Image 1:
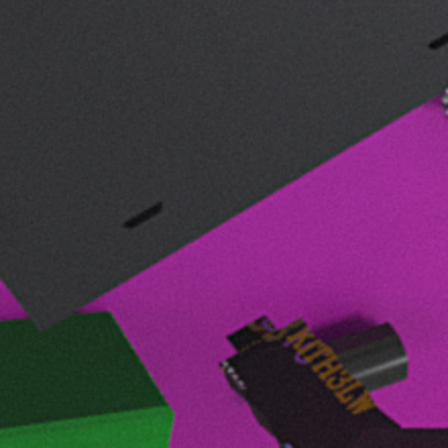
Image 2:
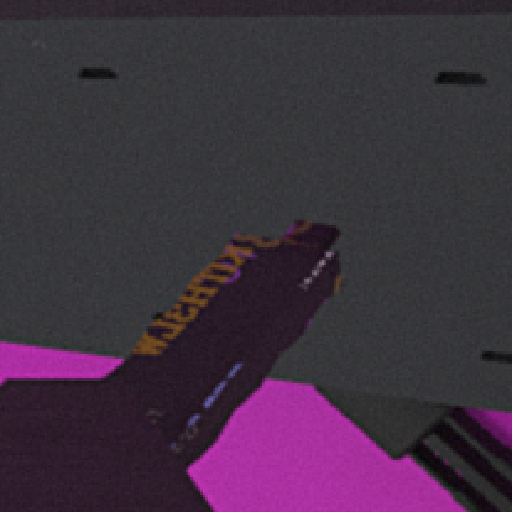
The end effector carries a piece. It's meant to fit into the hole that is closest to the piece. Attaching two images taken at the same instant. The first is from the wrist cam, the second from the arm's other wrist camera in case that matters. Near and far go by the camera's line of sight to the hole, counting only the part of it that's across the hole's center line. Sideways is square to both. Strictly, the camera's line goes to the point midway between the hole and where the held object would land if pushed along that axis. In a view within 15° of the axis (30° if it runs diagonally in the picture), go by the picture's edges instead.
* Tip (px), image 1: (246, 328)
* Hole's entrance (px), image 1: (144, 216)
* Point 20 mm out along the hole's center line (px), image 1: (208, 304)
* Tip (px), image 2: (317, 225)
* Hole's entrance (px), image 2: (459, 78)
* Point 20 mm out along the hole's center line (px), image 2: (368, 188)
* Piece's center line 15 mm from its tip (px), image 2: (225, 332)
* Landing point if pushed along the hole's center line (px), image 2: (442, 77)
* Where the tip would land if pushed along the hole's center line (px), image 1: (157, 209)
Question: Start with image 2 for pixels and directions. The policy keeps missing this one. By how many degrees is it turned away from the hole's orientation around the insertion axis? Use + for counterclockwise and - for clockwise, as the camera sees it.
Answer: -5°
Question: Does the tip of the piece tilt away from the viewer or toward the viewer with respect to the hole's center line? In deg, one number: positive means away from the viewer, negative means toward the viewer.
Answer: -2
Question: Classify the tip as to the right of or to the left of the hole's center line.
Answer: Left
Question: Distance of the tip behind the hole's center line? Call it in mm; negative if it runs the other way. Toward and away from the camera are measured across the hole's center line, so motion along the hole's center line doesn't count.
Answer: 1.1
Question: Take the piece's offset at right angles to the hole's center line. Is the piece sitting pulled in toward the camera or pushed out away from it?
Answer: Pushed out away from the camera, 1.1 mm.
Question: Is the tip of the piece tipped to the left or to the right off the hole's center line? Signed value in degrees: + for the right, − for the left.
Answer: 0
